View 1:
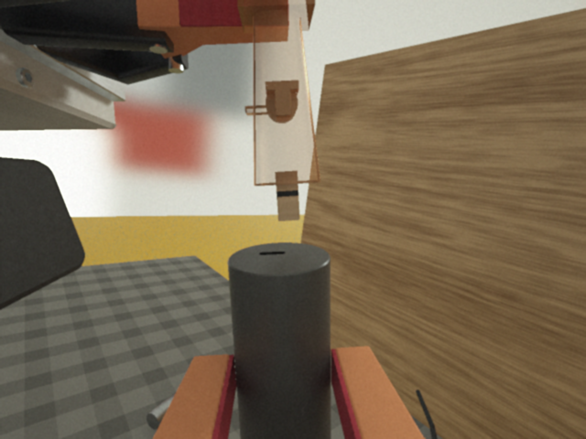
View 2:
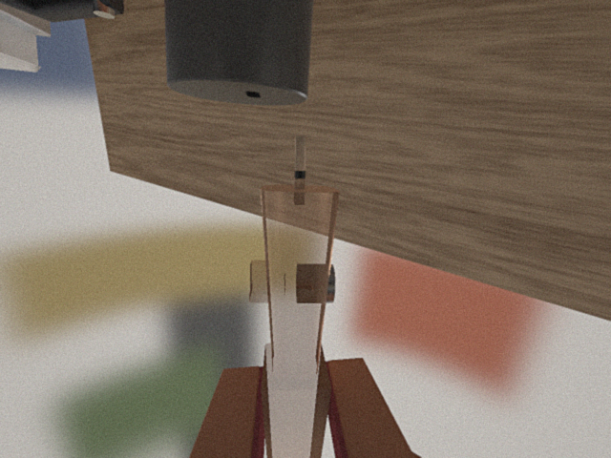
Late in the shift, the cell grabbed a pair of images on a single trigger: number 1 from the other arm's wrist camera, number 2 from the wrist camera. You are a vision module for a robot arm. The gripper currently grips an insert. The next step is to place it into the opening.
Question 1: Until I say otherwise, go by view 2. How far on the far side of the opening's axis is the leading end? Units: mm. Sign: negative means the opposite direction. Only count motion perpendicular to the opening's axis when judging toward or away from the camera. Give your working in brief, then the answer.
View 2: leading end at [300, 136], opening at [253, 94]
View 1: leading end at [289, 220], opening at [272, 253]
Let g be the gap along the axis, d the offset away from view 2's camera, and s the offset to the right in view 2
s ≈ 8.8 mm
In view 2 it looks 6.6 mm out along the axis: 0.99 g + 0.15 d - 0.01 s = 6.6
In view 1 it looks 4.8 mm across the axis (right is positive): 1.0 d + 0.04 s = 4.8
Solving: g = 6.1 mm, d = 4.4 mm
=> +4.4

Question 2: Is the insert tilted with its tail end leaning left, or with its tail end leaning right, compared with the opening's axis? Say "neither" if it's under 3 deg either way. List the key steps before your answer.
Leading end at [300, 136]
50 mm back along its center line: [294, 370]
If it were straight, that would be at [287, 365]
The difference has a component of 7.0 px right
At about 4.46 px/mm, that's 7.0 / 4.46 = 1.6 mm
Its tail end leans asin(1.6 / 50) = 2° that way, so its leading end points left
=> neither

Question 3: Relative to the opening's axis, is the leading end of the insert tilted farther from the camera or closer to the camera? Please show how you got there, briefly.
If it were straight, the insert would be seen about 87° from end-on
It's seen about 86° from end-on
Its tail end leans 87 - 86 = 1° closer to the camera, so its leading end points farther from the camera
=> Farther
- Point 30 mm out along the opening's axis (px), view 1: [266, 122]
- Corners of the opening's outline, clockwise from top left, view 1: [259, 252], [285, 251], [285, 254], [259, 255]
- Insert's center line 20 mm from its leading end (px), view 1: [284, 142]
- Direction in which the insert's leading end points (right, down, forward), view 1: [0.06, 0.98, 0.17]
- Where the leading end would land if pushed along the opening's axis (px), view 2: [302, 102]
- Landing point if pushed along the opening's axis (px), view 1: [289, 242]

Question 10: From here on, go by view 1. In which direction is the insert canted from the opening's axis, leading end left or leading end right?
Right

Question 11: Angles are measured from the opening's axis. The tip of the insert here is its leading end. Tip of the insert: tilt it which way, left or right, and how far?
2° to the left
